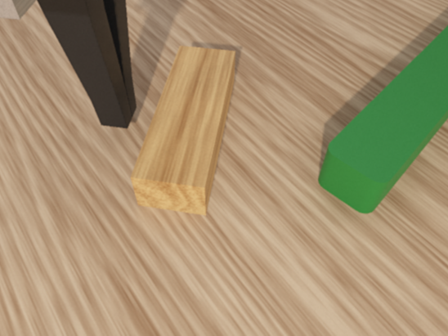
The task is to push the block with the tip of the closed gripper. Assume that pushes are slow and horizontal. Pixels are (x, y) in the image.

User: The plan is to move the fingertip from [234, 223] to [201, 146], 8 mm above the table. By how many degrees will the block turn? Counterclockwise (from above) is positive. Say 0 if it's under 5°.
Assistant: -14
